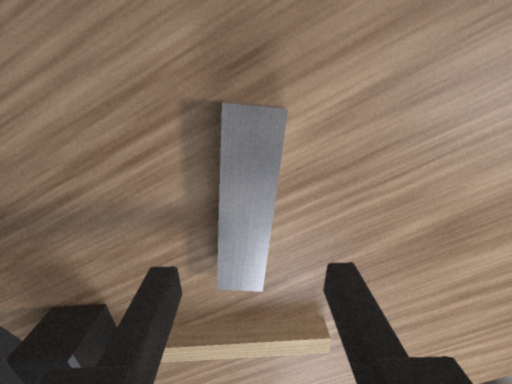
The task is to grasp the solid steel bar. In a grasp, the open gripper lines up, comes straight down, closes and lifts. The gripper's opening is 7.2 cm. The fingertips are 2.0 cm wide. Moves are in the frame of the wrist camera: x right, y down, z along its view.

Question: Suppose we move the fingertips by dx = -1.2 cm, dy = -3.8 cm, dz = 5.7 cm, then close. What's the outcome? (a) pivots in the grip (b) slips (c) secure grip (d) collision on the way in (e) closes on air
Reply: c

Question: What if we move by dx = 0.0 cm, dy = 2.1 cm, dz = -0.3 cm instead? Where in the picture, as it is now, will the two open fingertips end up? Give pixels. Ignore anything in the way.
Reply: [179, 326] and [326, 322]

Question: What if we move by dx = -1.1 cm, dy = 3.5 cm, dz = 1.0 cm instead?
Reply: [166, 338] and [298, 334]

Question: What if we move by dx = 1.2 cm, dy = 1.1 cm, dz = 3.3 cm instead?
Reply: [216, 277] and [328, 275]

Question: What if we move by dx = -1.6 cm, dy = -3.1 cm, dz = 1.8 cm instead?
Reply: [162, 215] and [287, 213]
